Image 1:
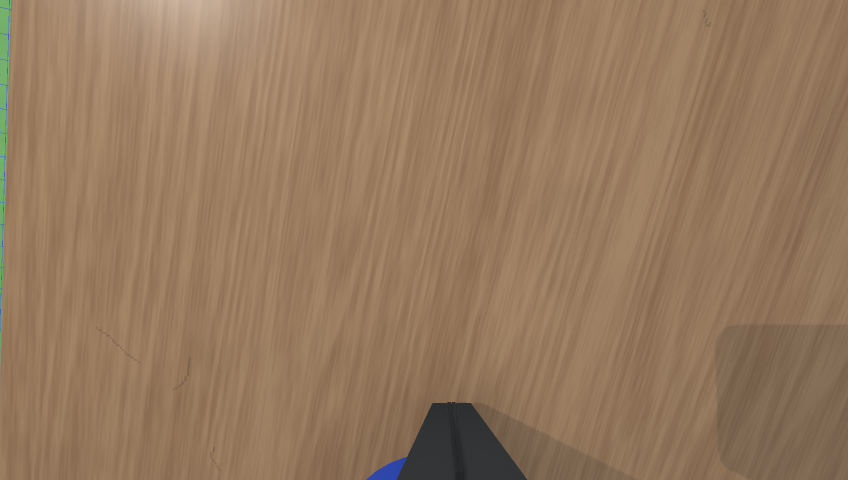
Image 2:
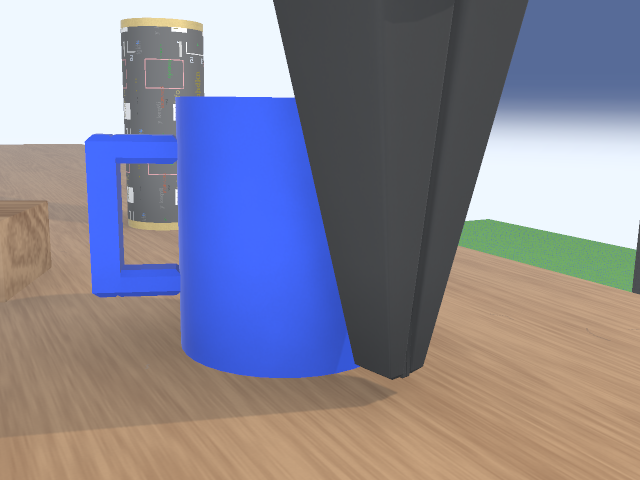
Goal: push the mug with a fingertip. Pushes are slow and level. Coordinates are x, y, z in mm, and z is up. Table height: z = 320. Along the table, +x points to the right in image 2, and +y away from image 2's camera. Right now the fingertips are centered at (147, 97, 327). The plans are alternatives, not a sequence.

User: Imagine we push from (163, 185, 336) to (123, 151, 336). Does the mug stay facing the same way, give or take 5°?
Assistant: Yes

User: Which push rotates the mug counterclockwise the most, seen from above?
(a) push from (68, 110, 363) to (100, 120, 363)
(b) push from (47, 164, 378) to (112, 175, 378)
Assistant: (a)

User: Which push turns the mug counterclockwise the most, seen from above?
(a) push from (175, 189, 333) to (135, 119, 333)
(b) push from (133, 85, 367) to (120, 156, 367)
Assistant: (b)
